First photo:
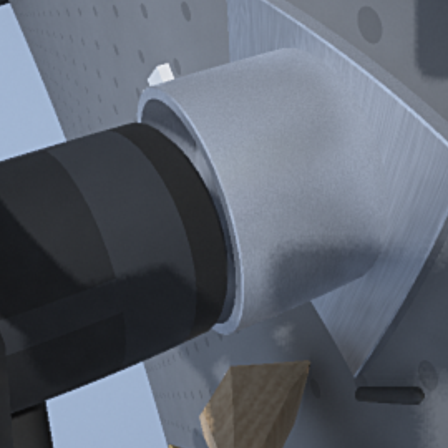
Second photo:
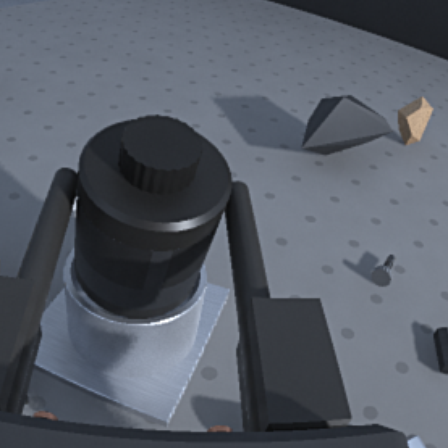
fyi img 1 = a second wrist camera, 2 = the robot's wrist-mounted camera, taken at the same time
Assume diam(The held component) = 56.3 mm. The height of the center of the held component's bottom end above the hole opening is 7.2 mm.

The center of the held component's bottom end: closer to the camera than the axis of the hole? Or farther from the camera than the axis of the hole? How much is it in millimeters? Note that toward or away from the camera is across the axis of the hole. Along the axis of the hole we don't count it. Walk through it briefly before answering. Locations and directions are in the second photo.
The second photo: leading end at (135,266), hole at (135,269)
The first photo: leading end at (165,228), hole at (183,212)
Let g be the gap along the axis, d the offset away from the second photo's camera, and s the offset to the right in the second photo
s ≈ -0.2 mm
In the second photo it looks 1.6 mm out along the axis: 0.71 g + 0.7 d = 1.6
In the first photo it looks 5.8 mm out along the axis: 0.96 g + 0.24 d - 0.12 s = 5.8
Solving: g = 7.3 mm, d = -5.1 mm
Final answer: 5.1 mm closer

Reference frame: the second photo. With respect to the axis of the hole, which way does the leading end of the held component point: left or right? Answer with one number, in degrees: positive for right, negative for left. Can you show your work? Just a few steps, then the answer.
Leading end at (135,266)
50 mm back along its center line: (150,196)
If it were straight, that would be at (141,176)
The difference has a component of 10.6 px right
At about 2.56 px/mm, that's 10.6 / 2.56 = 4.1 mm
Its tail end leans asin(4.1 / 50) = 5° that way, so its leading end points left
Final answer: -5

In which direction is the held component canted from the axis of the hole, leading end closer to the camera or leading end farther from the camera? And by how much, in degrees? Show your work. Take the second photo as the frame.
Leading end at (135,266)
50 mm back along its center line: (150,196)
If it were straight, that would be at (141,176)
The difference has a component of 16.0 px closer to the camera
At about 1.44 px/mm, that's 16.0 / 1.44 = 11.1 mm
Its tail end leans asin(11.1 / 50) = 13° that way, so its leading end points farther from the camera
Final answer: 13 degrees farther
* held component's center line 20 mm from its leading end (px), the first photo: (96,254)
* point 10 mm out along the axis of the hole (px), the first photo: (149,224)
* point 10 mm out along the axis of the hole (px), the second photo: (136,254)
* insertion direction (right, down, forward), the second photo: [-0.07, 0.89, 0.46]
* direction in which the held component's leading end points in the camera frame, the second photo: [-0.14, 0.75, 0.64]
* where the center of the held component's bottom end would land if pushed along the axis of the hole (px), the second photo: (134,277)
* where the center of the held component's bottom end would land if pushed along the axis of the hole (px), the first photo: (190,220)

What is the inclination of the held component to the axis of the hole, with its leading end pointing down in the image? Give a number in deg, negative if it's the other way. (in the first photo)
-2

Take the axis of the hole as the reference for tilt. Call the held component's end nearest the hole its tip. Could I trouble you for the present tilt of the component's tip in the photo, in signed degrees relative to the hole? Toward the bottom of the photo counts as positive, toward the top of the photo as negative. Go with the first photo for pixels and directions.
-2°
